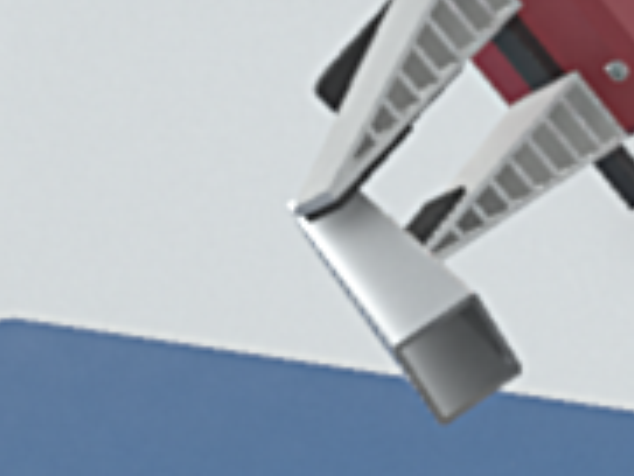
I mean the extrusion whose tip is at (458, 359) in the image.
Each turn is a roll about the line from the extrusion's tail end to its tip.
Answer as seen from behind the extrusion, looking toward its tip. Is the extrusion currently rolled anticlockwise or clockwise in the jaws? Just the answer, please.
Anticlockwise
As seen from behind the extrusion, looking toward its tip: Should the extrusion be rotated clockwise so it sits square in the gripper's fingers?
Yes
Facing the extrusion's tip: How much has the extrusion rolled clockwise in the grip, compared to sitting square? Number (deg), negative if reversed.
9
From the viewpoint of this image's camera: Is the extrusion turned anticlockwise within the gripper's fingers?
No
